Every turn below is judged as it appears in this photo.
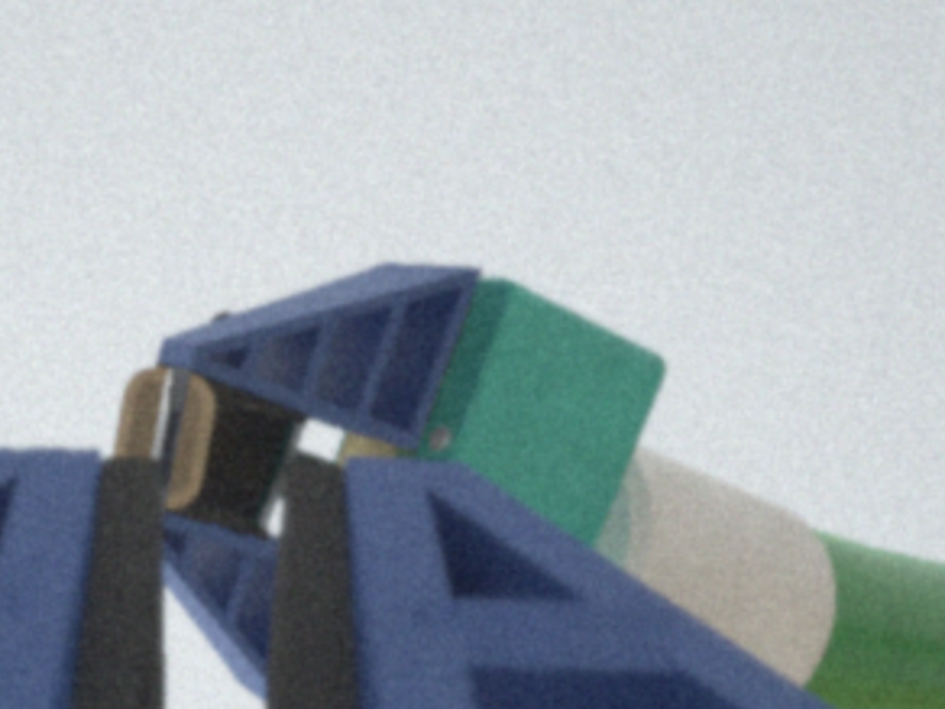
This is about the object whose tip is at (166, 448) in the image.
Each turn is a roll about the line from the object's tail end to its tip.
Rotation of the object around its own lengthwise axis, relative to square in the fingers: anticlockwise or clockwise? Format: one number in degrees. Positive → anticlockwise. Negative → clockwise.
+6.9

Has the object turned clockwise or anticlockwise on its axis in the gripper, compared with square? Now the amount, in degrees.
anticlockwise, 6.9 degrees
